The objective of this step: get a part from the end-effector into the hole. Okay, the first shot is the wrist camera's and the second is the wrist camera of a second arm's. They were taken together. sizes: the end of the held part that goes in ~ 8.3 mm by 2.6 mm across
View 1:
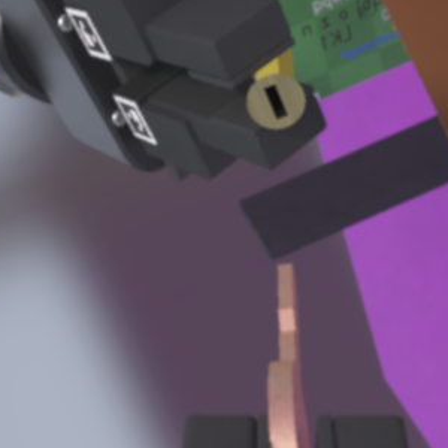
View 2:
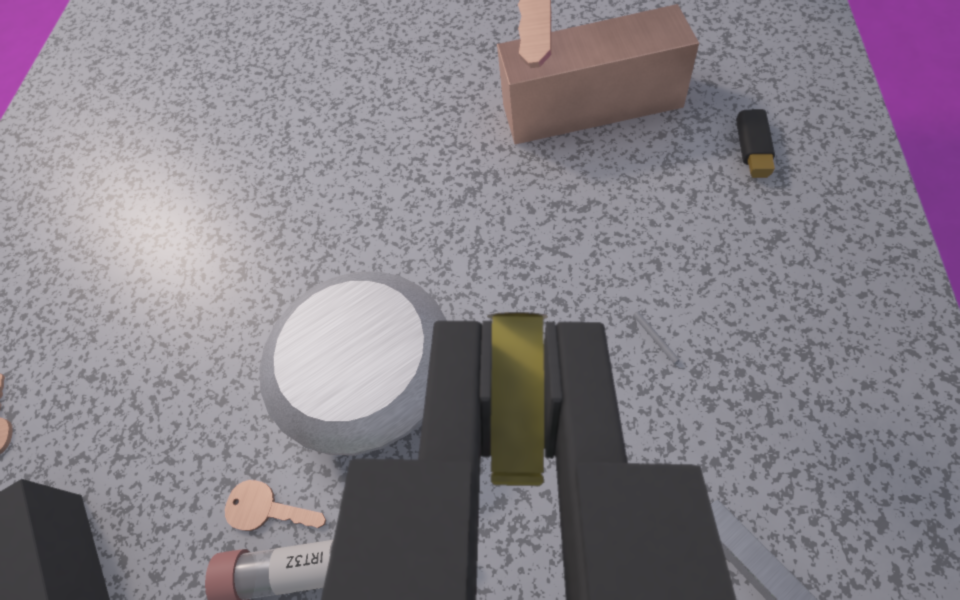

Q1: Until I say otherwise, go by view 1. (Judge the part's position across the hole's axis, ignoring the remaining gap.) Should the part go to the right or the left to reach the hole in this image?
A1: The left
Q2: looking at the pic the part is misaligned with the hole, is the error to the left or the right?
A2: to the right
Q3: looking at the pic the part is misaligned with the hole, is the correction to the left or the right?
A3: to the left
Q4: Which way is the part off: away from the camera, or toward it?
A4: away
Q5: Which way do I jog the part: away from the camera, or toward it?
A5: toward
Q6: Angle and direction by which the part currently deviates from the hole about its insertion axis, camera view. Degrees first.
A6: 13° clockwise
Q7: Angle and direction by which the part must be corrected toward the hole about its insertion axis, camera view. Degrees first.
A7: 13° counterclockwise
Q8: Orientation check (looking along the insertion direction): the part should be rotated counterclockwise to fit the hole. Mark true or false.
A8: True
